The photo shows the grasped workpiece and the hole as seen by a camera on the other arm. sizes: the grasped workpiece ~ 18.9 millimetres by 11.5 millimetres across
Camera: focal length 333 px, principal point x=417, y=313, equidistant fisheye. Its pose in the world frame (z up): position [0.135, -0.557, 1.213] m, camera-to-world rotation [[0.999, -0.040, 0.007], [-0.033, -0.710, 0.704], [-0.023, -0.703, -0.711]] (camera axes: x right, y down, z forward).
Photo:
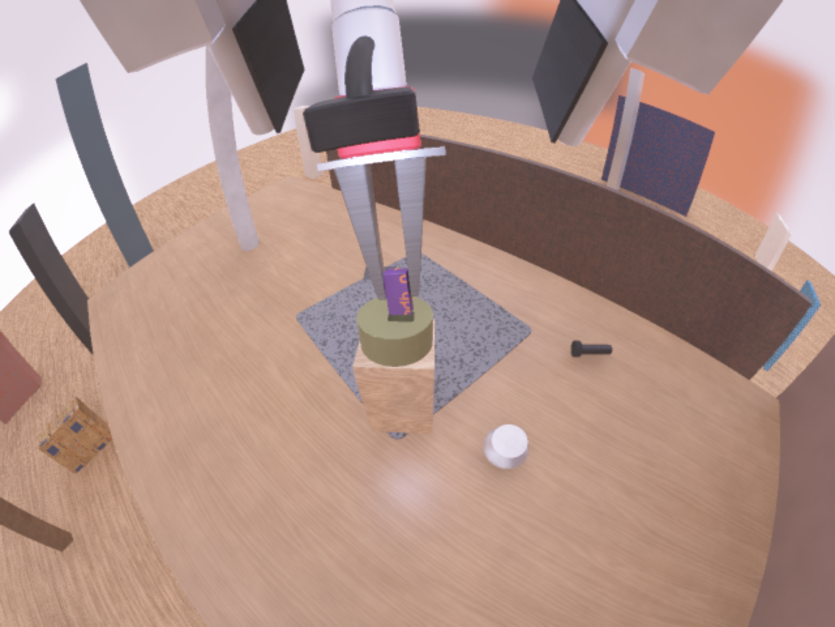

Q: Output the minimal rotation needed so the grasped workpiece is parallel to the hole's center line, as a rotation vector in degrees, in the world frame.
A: [7, 5, -1]
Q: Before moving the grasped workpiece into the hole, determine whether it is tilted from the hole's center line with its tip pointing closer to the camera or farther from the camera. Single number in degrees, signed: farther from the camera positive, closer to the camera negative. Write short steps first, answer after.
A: Tip at x=401, y=312
30 mm back along its center line: x=396, y=278
If it were straight, that would be at x=399, y=280
The difference has a component of 2.5 px farther from the camera
At about 0.63 px/mm, that's 2.5 / 0.63 = 4.0 mm
Its tail end leans asin(4.0 / 30) = 8° that way, so its tip points closer to the camera
Final answer: -8
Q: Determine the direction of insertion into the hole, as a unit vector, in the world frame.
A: [-0.01, -0.17, -0.99]
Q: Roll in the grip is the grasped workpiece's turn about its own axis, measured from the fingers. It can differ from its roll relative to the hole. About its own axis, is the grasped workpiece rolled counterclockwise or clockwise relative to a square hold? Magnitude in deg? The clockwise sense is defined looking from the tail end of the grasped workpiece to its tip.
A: Clockwise, 11 degrees
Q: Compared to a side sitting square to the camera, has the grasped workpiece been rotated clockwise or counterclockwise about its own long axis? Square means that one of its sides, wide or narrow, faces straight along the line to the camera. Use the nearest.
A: Clockwise
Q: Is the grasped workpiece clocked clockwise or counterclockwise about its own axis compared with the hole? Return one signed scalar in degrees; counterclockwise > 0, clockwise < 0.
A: -8
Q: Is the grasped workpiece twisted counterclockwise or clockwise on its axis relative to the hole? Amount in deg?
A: Clockwise, 8 degrees
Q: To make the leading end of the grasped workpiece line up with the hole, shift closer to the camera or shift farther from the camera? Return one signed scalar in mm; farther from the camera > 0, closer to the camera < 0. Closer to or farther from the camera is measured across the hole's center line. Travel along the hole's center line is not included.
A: 0.8
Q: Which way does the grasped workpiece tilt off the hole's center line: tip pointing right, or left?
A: Right
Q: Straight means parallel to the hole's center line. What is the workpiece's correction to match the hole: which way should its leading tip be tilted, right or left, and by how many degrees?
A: Left, 4 degrees
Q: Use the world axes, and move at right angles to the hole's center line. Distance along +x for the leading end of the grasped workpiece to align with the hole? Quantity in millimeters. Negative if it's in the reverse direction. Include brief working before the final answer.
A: Move right ≈ -0.5 mm, along [1.00, 0.04, -0.02]
Move farther from the camera ≈ 0.8 mm, along [-0.04, 0.98, -0.17]
x: -0.5 × 1.0 + 0.8 × -0.04 = -0.5 mm
Final answer: -0.5
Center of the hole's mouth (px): x=401, y=316
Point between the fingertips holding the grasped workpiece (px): x=399, y=294
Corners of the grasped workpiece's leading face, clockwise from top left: x=392, y=309, x=412, y=309, x=410, y=314, x=389, y=314
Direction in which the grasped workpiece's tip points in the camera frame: [0.10, 0.88, 0.47]
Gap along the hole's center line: 5.0 mm
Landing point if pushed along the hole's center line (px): x=401, y=316
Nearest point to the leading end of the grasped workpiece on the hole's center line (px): x=400, y=311
